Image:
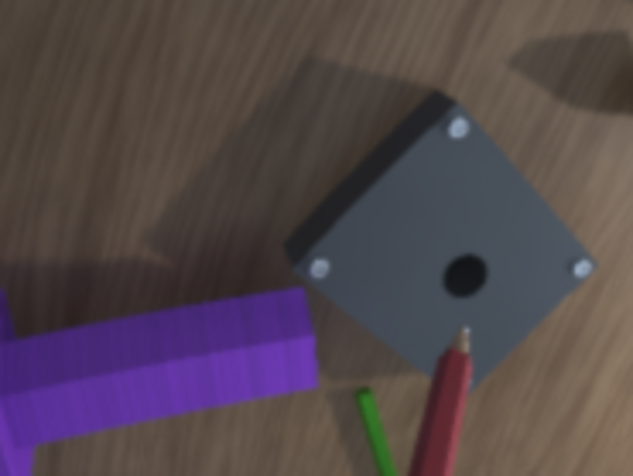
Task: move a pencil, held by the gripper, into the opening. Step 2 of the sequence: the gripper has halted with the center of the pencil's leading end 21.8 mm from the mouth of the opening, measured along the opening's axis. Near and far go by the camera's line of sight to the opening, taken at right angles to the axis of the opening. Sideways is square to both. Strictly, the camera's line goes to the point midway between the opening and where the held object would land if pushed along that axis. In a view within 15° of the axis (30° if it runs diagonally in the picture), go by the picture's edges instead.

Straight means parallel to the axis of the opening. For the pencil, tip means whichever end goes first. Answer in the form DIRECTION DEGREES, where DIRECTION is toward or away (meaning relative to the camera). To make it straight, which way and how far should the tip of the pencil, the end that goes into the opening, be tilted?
toward 17
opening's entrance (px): x=465, y=276
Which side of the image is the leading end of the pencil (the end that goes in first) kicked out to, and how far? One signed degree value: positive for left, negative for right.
-21°
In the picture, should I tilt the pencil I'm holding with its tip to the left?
Yes
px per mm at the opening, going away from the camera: 2.6
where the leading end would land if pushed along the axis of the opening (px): x=440, y=296
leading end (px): x=464, y=325
